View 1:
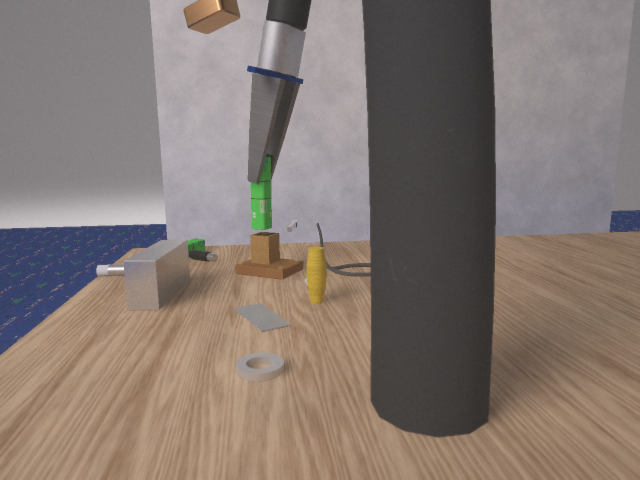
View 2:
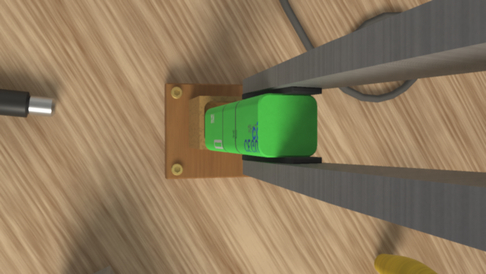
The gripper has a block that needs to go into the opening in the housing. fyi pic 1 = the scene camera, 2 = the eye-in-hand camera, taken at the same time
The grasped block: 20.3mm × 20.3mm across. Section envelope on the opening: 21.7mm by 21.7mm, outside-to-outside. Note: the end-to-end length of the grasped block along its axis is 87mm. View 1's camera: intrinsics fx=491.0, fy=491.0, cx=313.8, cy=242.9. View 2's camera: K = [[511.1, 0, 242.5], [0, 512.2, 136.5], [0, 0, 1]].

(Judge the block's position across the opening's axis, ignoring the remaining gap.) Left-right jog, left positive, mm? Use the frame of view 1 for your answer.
-3.3 mm

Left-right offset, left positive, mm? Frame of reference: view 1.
3.3 mm

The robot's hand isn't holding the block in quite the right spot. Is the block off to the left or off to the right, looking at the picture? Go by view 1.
It's off to the left.

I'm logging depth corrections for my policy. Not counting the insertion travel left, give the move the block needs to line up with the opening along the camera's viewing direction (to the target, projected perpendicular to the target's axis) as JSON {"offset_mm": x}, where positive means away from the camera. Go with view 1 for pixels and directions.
{"offset_mm": 1.9}
